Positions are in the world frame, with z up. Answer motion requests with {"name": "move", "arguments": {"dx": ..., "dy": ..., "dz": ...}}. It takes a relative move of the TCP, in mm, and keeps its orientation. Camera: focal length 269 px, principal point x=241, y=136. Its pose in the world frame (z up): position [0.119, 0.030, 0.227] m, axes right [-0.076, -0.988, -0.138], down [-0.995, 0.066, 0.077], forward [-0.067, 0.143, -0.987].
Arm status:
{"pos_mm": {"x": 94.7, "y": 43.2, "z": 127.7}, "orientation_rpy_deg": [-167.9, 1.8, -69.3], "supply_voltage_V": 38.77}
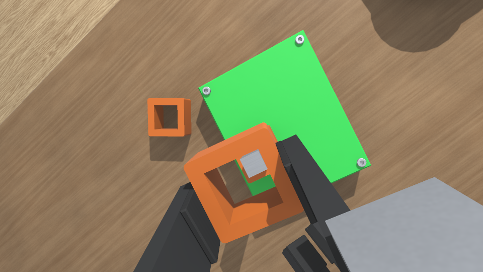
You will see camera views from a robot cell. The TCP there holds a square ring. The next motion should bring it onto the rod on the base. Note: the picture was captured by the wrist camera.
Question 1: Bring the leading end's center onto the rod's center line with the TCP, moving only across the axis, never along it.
{"name": "move", "arguments": {"dx": -4.9, "dy": 1.7, "dz": 0.0}}

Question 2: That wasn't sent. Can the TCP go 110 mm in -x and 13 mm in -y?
{"name": "move", "arguments": {"dx": -110.0, "dy": -13.0, "dz": 0.0}}
